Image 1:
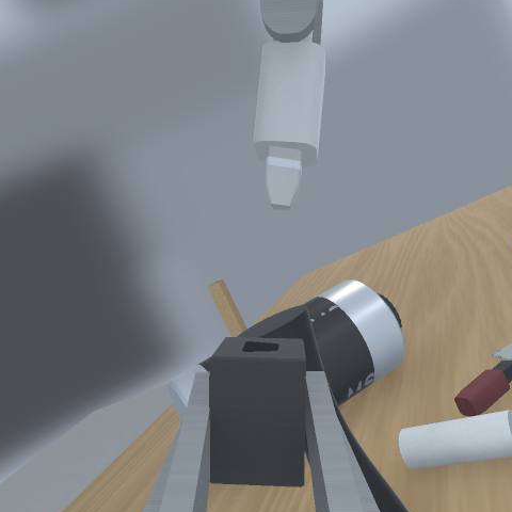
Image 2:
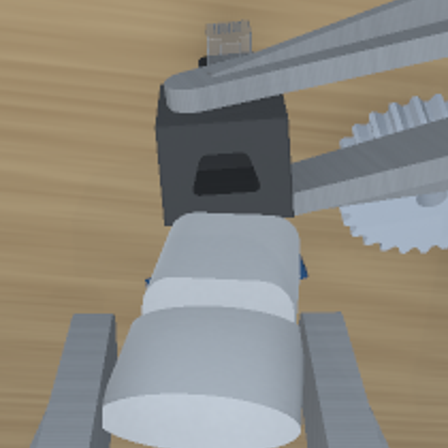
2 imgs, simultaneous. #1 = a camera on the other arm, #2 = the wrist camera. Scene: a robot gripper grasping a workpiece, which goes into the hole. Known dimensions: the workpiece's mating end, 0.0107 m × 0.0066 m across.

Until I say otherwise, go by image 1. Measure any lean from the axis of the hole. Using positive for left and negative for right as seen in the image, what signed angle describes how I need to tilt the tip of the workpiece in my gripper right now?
-5°

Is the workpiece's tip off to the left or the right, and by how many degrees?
The left, 5°

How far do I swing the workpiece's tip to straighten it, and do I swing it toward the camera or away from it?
6°, away from the camera

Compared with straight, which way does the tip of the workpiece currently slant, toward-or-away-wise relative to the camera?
Toward the camera

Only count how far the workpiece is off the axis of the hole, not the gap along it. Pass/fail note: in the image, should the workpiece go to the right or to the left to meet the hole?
To the left

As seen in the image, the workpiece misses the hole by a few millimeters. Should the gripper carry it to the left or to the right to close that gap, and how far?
To the left, 4 mm

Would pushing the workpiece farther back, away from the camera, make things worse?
No
